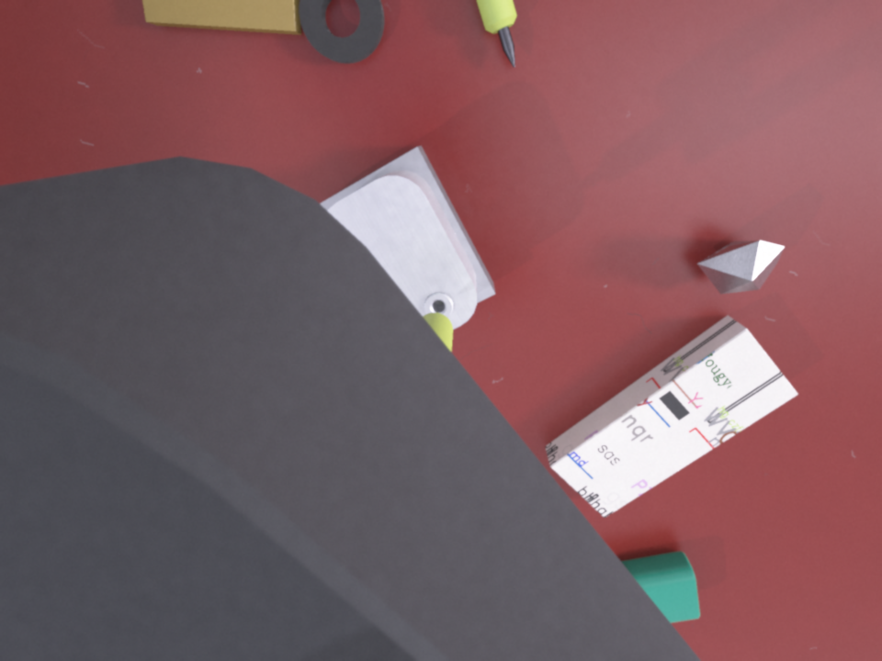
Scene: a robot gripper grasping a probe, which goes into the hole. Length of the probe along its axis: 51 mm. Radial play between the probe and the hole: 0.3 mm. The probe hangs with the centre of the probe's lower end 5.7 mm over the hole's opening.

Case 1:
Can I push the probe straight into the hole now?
Yes. It's lined up and straight, so slide it straight in.
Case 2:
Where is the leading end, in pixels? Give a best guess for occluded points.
(437, 312)
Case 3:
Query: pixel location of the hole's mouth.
(438, 307)
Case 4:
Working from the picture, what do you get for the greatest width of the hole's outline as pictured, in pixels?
13 px
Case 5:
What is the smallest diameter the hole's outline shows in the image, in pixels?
12 px
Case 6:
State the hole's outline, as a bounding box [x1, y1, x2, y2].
[431, 300, 445, 313]
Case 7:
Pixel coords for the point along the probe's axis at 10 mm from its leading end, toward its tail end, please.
(435, 323)
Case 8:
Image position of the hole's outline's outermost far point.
(437, 313)
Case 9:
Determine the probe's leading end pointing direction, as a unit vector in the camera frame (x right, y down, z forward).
[0.03, -0.37, 0.93]
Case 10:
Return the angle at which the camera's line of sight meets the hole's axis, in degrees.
20 degrees
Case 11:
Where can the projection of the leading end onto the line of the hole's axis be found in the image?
(437, 312)
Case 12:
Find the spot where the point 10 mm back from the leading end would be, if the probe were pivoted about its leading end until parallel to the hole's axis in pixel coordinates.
(435, 323)
